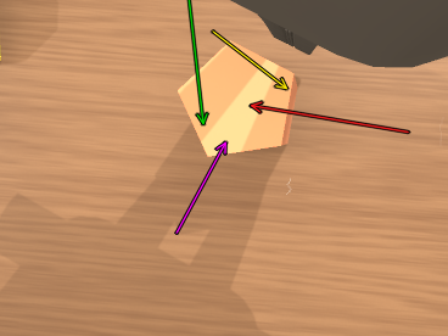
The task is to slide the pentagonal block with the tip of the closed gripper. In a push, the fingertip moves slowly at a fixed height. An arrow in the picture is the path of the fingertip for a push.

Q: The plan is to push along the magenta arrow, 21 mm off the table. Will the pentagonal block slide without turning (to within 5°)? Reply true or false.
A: true
